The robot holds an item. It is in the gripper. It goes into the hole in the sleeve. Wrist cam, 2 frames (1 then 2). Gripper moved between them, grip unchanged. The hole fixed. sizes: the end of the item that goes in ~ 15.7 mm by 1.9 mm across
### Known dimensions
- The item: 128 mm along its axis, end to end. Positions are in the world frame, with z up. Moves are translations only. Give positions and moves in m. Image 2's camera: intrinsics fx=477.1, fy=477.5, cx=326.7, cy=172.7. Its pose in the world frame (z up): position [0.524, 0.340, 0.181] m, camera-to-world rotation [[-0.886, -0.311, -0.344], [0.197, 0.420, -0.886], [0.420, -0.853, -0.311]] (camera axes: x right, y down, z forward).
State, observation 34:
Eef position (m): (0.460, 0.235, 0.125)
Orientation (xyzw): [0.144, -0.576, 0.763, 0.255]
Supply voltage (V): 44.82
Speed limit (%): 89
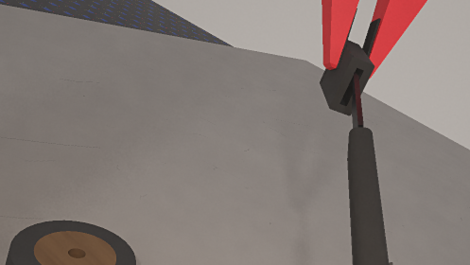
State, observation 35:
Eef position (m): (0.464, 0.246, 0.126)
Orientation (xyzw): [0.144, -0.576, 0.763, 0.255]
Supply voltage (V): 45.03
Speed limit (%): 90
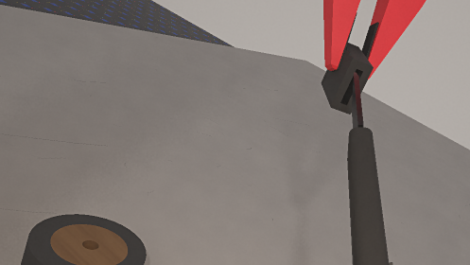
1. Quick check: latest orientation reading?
[0.144, -0.576, 0.763, 0.255]

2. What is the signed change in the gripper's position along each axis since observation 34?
(0.004, 0.011, 0.001)
